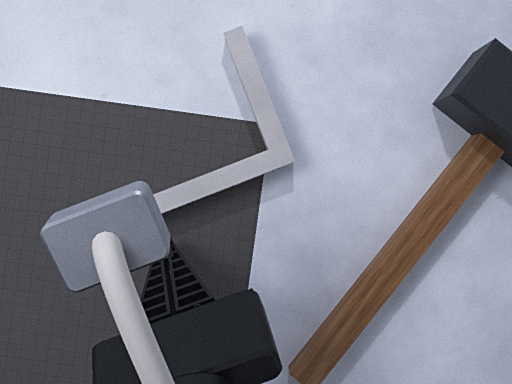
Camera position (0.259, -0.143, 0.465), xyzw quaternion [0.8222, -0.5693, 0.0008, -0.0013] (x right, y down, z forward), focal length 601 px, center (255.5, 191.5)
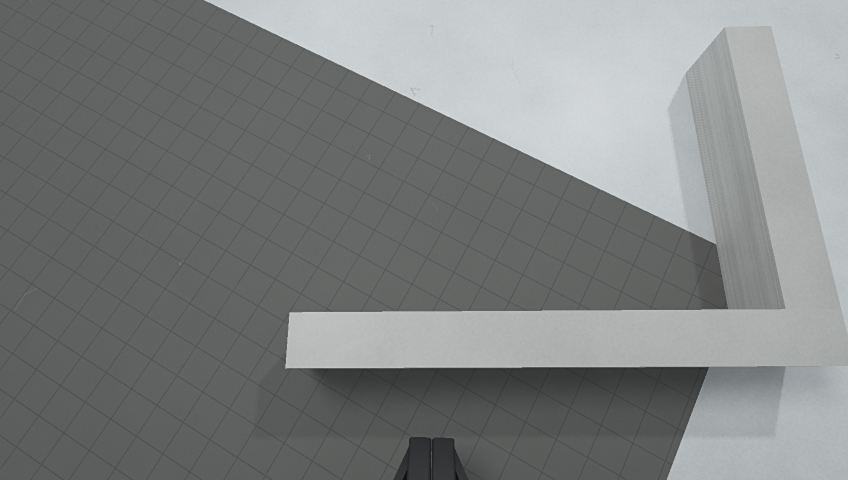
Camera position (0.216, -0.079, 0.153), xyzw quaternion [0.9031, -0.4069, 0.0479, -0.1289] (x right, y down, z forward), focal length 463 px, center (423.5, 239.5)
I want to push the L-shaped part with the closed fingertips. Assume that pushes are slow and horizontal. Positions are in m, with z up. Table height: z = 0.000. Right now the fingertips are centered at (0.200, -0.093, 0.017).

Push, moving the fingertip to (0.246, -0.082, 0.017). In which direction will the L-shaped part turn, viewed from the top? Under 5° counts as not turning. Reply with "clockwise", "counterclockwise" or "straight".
clockwise

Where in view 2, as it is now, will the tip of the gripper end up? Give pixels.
(506, 300)

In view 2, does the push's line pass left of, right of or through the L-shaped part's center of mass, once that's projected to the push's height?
Left of it
